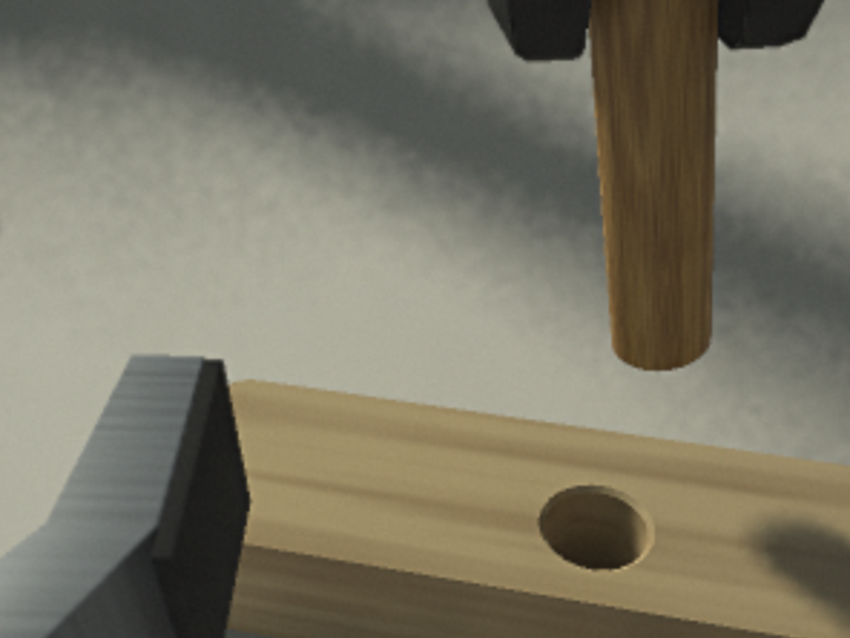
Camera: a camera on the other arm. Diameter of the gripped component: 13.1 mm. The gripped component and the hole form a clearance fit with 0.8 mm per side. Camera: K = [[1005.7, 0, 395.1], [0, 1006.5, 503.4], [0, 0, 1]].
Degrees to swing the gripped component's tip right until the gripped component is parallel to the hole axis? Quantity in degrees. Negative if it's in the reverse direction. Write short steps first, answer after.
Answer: Tip at (660, 338)
30 mm back along its center line: (655, 135)
If it were straight, that would be at (709, 127)
The difference has a component of 51.4 px left
At about 8.99 px/mm, that's 51.4 / 8.99 = 5.7 mm
Its top leans asin(5.7 / 30) = 11° that way, so its tip points right
=> -11
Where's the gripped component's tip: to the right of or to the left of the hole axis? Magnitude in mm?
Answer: right, 3.0 mm
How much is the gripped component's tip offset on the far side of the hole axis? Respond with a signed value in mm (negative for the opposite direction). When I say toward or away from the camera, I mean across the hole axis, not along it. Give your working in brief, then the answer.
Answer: Tip at (660, 338), hole at (596, 526)
Gap along the axis ≈ 21.2 mm
Pushed straight in, it lands at (634, 450)
Its miss has a component of 81.8 px to the far side
Scale that way ≈ 4.87 px/mm
Offset = 81.8 / 4.87 = 16.8 mm
=> 16.8
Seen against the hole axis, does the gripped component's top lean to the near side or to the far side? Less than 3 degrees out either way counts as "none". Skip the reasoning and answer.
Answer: near side
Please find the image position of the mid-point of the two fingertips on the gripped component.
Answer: (638, 33)
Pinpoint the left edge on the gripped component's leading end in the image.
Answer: (612, 337)
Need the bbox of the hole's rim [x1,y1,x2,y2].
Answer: [544, 489, 649, 566]
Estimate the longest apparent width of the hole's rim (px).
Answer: 106 px
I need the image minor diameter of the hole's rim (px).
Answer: 76 px
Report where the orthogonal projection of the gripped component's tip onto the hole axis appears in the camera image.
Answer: (620, 414)
